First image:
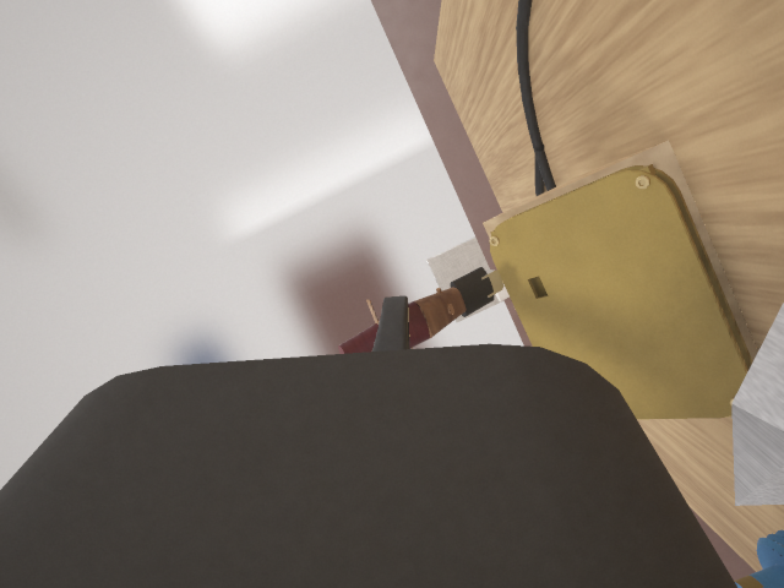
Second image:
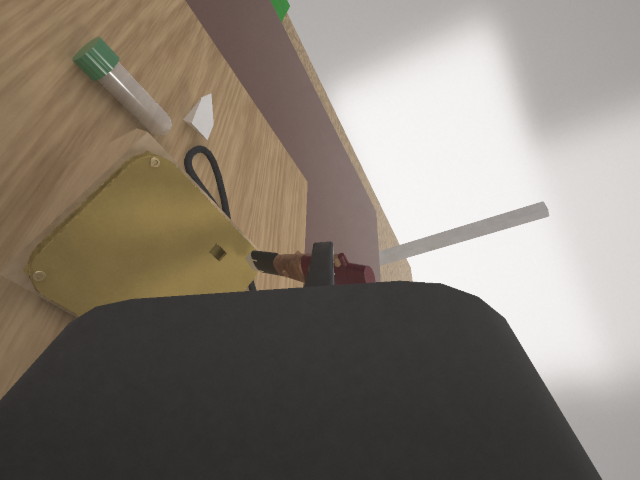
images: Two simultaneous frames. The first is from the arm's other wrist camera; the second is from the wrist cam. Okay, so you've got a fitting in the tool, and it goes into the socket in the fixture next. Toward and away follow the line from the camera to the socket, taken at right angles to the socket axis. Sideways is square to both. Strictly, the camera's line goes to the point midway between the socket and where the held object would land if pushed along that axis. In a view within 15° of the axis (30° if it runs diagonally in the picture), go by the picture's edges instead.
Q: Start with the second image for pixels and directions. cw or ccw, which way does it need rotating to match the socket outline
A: ccw
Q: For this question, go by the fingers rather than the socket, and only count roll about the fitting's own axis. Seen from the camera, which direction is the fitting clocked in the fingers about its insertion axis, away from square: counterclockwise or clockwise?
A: counterclockwise
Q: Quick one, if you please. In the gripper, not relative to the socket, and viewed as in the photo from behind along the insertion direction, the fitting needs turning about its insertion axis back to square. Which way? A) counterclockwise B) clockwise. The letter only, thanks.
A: B
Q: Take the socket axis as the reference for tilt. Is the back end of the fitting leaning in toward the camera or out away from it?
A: away
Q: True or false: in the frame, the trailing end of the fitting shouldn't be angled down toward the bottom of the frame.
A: False
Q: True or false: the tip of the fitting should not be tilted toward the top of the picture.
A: False
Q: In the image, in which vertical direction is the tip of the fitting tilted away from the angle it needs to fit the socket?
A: Down
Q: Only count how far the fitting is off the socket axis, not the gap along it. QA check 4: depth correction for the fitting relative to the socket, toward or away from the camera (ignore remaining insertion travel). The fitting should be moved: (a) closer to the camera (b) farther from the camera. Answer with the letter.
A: a
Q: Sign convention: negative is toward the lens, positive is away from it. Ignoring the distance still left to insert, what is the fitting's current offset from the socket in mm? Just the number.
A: 10.8
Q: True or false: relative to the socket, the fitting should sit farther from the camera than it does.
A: False
